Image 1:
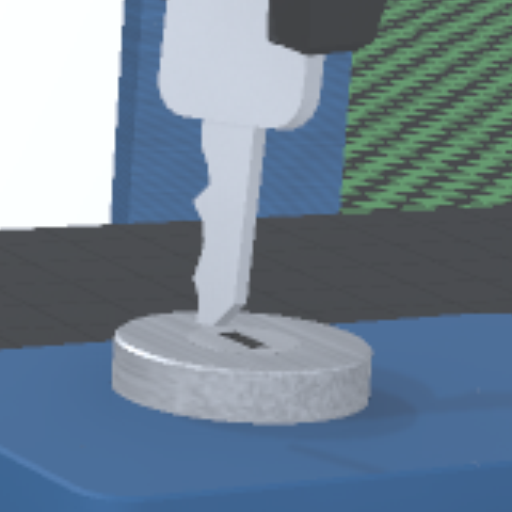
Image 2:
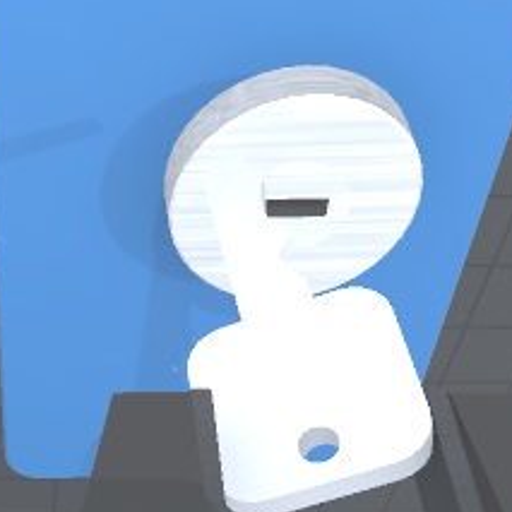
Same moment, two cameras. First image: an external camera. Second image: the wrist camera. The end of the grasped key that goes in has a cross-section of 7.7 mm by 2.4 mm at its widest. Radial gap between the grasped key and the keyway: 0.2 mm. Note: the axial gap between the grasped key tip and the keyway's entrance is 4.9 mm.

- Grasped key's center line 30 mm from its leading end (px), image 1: [240, 70]
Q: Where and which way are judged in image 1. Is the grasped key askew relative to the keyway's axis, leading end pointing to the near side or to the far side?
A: Near side
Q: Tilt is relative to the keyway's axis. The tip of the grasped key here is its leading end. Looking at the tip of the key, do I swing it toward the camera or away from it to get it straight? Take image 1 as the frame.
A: Away
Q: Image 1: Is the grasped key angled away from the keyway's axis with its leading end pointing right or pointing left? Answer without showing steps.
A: Left
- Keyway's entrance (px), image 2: [295, 207]
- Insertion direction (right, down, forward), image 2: [-0.04, -0.78, 0.62]
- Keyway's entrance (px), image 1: [243, 340]
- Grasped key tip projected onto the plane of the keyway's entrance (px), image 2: [227, 134]
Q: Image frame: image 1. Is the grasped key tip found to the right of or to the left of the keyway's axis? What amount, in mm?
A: Left, 4.0 mm
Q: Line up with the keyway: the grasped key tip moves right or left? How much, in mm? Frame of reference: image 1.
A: Right, 4.0 mm
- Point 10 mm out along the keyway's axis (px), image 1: [249, 259]
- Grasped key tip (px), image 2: [233, 160]
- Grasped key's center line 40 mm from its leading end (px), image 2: [320, 448]
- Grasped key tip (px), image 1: [210, 324]
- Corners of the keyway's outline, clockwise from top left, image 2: [264, 199], [329, 197], [325, 216], [261, 218]
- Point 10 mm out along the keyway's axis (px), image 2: [309, 261]
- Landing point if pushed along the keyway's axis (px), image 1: [208, 365]
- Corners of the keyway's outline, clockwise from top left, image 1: [215, 333], [235, 331], [271, 347], [251, 348]
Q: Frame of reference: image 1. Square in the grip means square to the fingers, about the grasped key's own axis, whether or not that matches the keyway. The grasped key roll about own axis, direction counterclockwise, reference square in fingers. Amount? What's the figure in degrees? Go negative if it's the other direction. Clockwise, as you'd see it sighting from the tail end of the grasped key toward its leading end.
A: 20
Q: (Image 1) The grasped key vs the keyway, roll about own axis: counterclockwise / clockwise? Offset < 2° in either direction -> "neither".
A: Counterclockwise
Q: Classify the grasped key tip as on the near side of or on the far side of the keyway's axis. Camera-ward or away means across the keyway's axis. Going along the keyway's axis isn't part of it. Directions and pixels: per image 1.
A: Near side
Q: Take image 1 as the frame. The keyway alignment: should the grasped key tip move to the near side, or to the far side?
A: Far side
